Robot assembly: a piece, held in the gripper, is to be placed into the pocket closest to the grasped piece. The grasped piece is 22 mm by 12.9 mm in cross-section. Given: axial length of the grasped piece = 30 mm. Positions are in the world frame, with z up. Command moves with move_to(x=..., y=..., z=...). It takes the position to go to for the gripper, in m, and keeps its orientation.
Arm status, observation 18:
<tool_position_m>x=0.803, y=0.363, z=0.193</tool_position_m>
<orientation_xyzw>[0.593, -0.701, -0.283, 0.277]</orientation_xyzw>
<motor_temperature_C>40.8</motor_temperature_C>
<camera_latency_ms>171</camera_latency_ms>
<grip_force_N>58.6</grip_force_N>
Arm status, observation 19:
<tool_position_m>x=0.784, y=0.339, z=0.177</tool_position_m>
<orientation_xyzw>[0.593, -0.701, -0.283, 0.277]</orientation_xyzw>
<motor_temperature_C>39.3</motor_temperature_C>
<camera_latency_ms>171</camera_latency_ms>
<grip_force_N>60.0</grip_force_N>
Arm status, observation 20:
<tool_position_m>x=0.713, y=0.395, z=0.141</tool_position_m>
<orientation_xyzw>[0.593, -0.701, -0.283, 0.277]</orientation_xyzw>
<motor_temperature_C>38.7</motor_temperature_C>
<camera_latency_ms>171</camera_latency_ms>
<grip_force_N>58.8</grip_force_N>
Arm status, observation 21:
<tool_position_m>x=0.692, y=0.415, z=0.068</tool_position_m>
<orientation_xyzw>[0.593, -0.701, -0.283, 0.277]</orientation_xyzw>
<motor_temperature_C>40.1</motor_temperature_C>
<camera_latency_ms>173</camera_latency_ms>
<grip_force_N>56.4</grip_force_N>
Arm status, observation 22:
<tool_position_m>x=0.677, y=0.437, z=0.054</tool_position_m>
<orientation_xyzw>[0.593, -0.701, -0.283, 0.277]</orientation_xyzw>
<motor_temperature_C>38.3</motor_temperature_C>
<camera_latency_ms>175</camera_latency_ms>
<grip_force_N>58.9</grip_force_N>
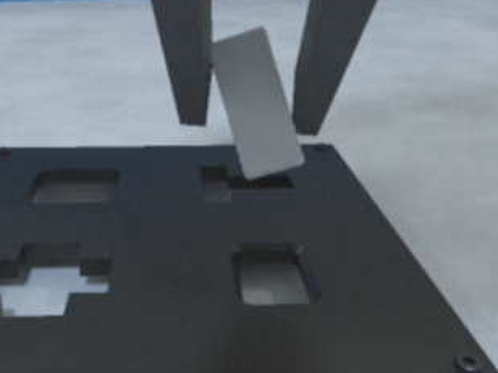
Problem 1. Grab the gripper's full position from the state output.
x=0.677, y=0.437, z=0.054
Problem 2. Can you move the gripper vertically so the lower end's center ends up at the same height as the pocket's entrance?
move_to(x=0.677, y=0.437, z=0.026)
